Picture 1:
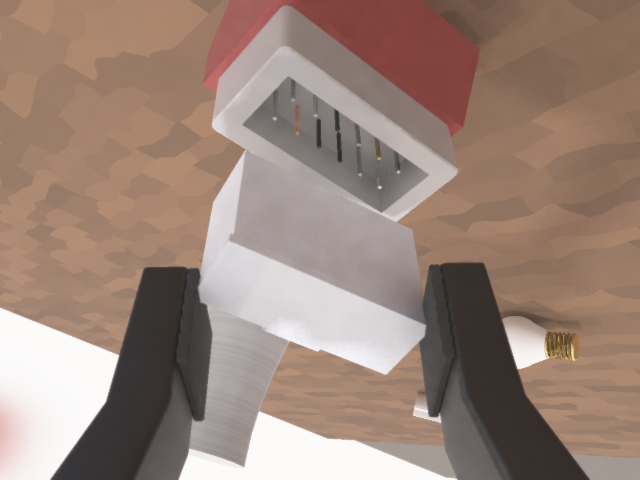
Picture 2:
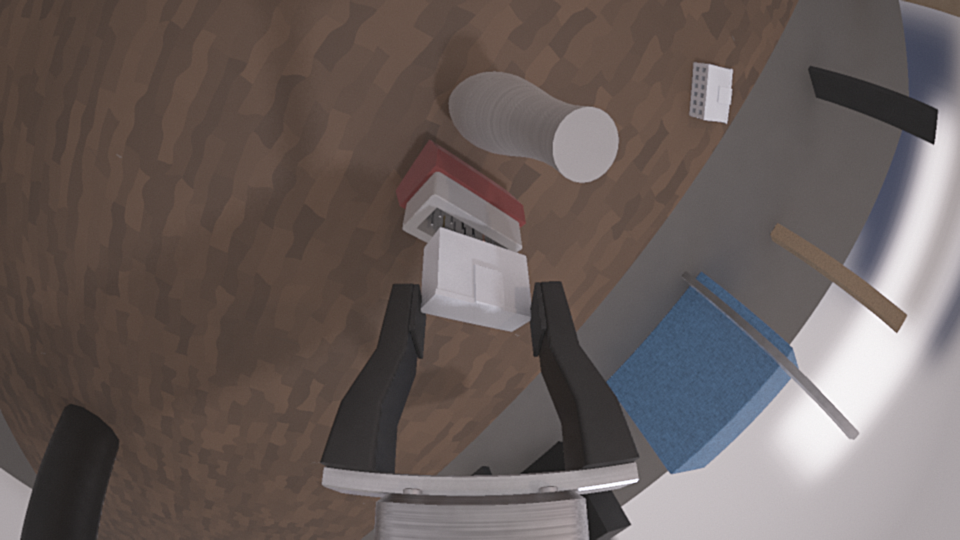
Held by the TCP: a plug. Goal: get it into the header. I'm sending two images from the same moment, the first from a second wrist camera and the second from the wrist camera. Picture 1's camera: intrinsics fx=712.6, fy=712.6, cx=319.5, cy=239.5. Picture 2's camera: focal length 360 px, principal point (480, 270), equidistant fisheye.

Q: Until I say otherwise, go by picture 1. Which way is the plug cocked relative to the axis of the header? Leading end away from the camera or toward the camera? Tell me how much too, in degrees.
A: 7° away
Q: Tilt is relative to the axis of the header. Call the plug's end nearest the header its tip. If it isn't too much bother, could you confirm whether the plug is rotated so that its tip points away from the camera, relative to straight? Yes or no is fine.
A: Yes
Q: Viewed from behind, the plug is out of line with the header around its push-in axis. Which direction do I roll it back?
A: Clockwise
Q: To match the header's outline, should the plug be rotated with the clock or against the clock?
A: with
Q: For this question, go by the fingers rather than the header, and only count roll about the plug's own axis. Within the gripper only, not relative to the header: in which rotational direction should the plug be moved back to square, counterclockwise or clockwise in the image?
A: Counterclockwise
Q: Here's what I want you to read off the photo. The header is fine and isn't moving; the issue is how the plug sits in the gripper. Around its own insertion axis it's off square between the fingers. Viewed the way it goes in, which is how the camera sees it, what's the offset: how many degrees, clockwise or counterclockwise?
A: 31 degrees clockwise
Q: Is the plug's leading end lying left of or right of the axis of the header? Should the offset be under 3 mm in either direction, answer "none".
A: left
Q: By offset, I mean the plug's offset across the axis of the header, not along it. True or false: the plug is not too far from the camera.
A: False
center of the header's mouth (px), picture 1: (339, 150)
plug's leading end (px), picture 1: (314, 215)
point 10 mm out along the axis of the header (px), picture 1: (340, 182)
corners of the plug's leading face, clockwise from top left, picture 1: (245, 149), (412, 228), (374, 272), (213, 201)
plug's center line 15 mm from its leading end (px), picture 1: (314, 263)
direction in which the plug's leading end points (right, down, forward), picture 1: [0.00, -0.64, 0.77]
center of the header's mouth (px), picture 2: (463, 238)
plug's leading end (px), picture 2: (476, 251)
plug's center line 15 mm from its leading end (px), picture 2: (477, 283)
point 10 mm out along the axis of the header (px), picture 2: (463, 255)
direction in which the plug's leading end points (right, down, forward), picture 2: [-0.03, -0.85, 0.53]
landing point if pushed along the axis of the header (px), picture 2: (475, 228)
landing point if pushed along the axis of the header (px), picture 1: (314, 173)
